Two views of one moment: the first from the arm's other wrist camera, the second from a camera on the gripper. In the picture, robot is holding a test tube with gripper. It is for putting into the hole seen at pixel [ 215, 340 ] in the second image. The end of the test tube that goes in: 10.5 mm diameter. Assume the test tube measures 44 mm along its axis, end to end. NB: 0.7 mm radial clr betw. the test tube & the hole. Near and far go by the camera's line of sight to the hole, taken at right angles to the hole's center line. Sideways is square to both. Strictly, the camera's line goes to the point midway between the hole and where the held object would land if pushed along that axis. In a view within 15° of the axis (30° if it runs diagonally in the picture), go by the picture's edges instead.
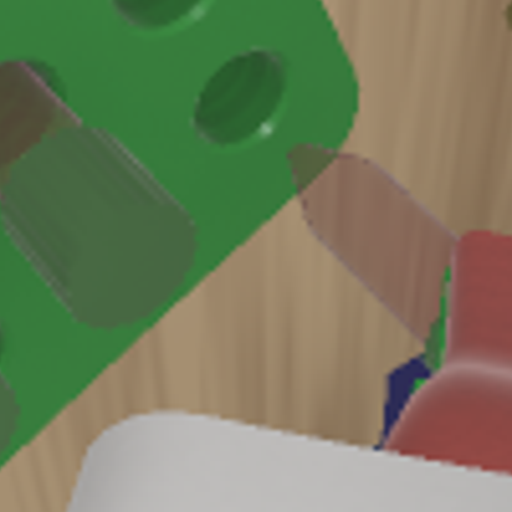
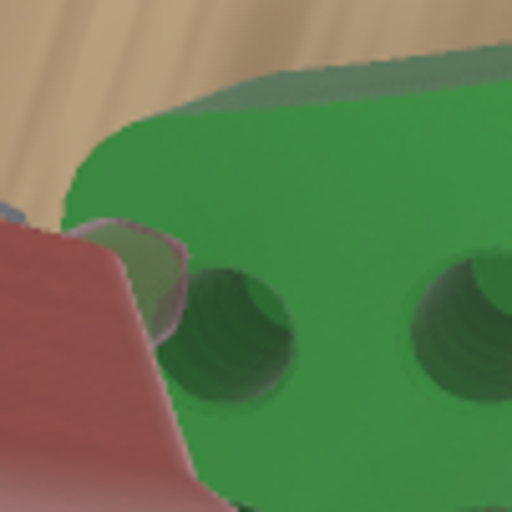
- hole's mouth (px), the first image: (244, 102)
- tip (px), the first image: (297, 151)
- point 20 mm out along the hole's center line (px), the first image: (355, 200)
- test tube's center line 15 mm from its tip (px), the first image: (376, 228)
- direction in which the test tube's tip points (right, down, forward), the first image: [-0.65, -0.59, 0.47]
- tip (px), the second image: (172, 254)
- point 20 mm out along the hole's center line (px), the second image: (83, 430)
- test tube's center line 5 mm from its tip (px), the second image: (143, 271)
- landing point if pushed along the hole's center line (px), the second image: (193, 242)
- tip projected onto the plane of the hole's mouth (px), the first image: (279, 136)

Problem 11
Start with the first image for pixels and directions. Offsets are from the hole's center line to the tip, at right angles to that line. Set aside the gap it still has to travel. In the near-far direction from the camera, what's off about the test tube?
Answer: It's too far from the camera.

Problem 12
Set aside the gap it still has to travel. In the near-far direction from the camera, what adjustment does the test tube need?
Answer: Move it nearer the camera.
